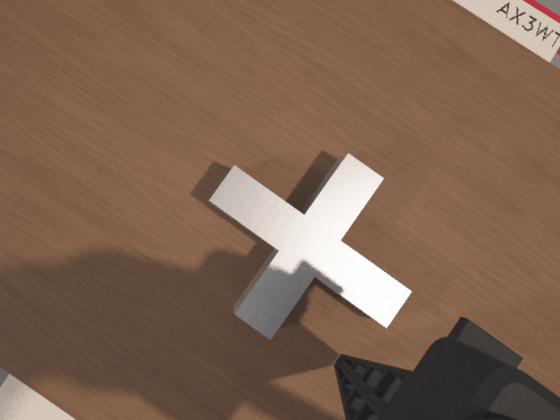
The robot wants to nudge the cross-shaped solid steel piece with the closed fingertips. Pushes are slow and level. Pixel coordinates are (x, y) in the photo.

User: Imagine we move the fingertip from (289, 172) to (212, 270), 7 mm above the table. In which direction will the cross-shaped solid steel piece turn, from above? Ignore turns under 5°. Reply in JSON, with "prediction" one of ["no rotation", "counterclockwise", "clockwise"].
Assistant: {"prediction": "counterclockwise"}
